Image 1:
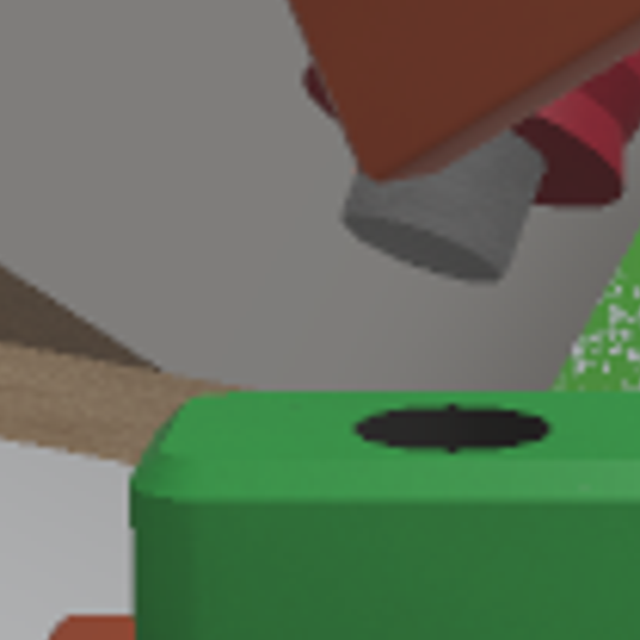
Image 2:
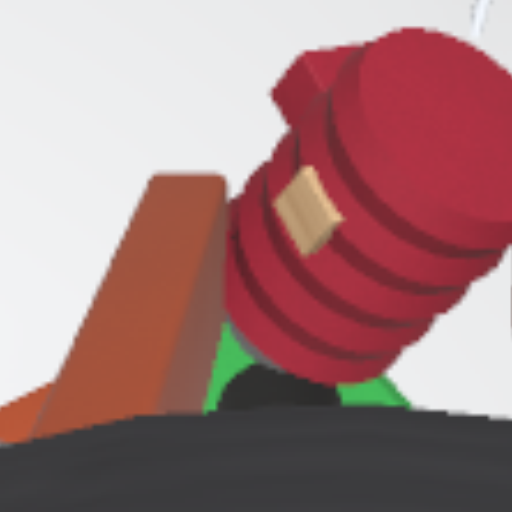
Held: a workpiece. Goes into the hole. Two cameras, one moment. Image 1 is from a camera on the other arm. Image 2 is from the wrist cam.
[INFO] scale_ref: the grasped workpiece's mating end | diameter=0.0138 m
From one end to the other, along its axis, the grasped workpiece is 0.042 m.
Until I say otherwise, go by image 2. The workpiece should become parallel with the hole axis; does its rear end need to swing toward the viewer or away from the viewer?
Away
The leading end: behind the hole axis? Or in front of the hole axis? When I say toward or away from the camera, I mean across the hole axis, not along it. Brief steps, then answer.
Image 2: leading end at (274, 321), hole at (279, 409)
Image 1: leading end at (421, 249), hole at (452, 427)
Let g be the gap along the axis, d the offset away from image 2's camera, and s the offset to the right in image 2
s ≈ -0.3 mm
In image 2 it looks 10.3 mm out along the axis: 0.58 g + 0.81 d = 10.3
In image 1 it looks 13.8 mm out along the axis: 0.97 g + 0.12 d + 0.2 s = 13.8
Solving: g = 14.0 mm, d = 2.7 mm
=> Behind
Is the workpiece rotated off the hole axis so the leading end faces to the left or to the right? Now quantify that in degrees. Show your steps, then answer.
Leading end at (274, 321)
30 mm back along its center line: (402, 183)
If it were straight, that would be at (267, 145)
The difference has a component of 133.8 px to the right
At about 9.19 px/mm, that's 133.8 / 9.19 = 14.6 mm
Its rear end leans asin(14.6 / 30) = 29° that way, so its leading end points to the left
=> Left, 29°
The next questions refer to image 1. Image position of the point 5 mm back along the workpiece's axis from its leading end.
(443, 190)
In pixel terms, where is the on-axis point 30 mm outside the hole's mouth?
(452, 39)
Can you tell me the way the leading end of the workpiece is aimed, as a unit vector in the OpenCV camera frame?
[-0.33, 0.93, -0.17]
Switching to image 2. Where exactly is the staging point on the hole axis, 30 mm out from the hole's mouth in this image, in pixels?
(273, 248)
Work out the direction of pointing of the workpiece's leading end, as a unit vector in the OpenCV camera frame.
[-0.49, 0.63, 0.60]
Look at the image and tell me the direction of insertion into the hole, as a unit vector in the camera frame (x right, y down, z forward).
[0.00, 0.77, 0.63]
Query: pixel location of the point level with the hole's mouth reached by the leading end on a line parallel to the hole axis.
(276, 392)
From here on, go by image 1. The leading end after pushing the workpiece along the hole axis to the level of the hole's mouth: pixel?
(422, 424)
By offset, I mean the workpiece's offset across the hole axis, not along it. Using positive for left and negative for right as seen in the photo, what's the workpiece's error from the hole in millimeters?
+2.4 mm
